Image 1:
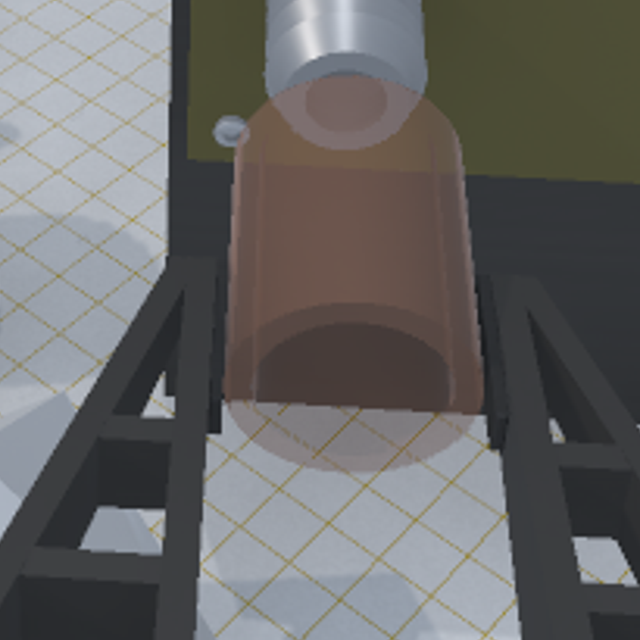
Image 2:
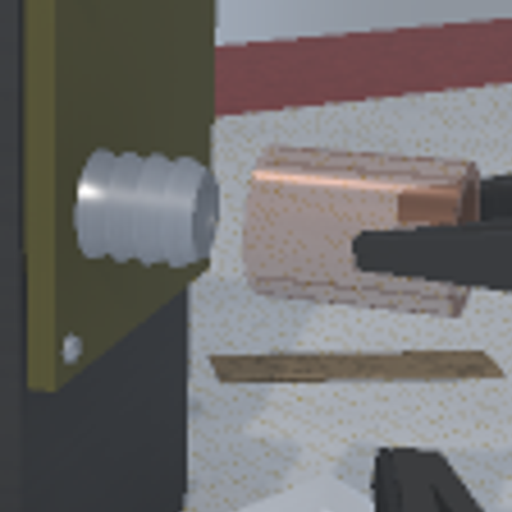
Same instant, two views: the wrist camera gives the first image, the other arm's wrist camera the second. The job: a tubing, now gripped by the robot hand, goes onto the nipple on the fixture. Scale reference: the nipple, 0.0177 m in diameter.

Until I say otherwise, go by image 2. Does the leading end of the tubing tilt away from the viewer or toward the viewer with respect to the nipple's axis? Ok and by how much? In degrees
0°
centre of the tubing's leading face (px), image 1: [347, 160]
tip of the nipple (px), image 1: [346, 102]
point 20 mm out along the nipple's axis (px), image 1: [349, 232]
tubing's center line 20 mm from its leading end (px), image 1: [350, 302]
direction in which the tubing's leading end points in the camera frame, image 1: [0.07, -0.64, 0.76]
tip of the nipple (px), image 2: [206, 214]
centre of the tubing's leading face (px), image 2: [264, 220]
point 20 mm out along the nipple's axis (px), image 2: [331, 226]
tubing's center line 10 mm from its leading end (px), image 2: [327, 226]
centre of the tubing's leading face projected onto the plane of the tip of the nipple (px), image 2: [206, 214]
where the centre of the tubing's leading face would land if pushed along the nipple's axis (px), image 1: [346, 102]
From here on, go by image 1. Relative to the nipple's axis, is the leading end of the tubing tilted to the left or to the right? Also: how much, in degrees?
0°
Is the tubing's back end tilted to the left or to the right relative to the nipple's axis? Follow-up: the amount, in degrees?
0°
